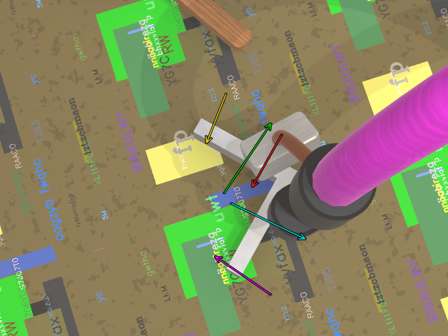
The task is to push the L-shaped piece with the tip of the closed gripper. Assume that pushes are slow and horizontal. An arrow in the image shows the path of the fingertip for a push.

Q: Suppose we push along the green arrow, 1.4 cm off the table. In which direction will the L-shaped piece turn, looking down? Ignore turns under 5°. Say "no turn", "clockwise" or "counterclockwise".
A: clockwise
